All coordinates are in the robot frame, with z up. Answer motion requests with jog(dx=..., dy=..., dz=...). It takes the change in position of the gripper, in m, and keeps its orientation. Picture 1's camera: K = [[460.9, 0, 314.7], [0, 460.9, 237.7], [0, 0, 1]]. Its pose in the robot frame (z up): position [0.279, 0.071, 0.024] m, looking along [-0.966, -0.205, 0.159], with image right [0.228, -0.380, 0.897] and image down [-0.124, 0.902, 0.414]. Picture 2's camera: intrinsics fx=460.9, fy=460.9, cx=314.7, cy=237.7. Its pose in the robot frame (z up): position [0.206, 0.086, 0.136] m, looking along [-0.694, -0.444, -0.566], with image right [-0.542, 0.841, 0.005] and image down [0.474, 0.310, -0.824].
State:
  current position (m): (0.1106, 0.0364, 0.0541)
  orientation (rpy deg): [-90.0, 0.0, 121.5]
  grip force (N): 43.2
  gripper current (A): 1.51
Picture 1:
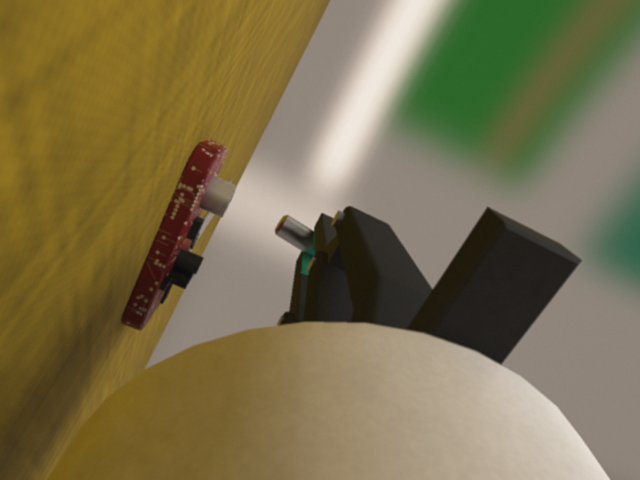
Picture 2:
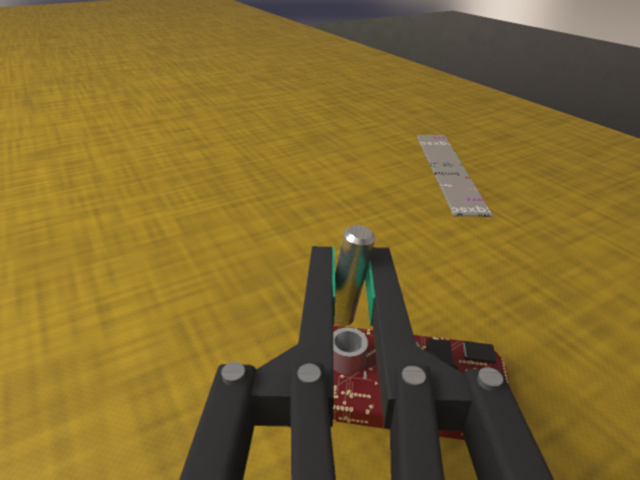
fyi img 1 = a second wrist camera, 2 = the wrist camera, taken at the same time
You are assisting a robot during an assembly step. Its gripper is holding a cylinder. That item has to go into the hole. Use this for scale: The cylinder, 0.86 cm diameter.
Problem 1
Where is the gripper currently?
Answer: (0.1106, 0.0364, 0.0541)
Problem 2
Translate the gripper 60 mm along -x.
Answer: jog(dx=-0.0600, dy=0.0000, dz=0.0000)
